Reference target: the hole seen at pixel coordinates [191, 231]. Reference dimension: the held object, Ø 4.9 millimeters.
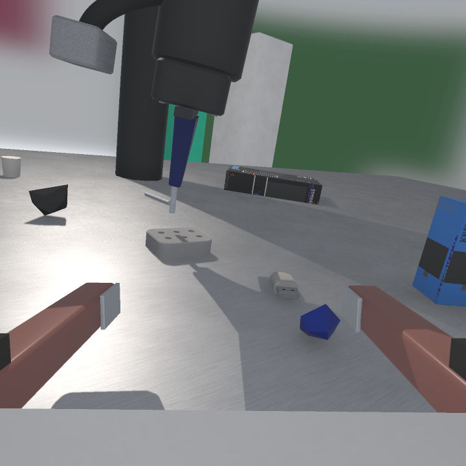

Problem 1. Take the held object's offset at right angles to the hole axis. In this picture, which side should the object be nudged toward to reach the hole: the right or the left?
It should be nudged toward the right.
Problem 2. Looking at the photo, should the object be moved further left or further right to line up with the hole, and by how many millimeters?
Further right, 18.0 mm
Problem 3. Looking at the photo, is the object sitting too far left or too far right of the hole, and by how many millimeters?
Too far left, 18.0 mm
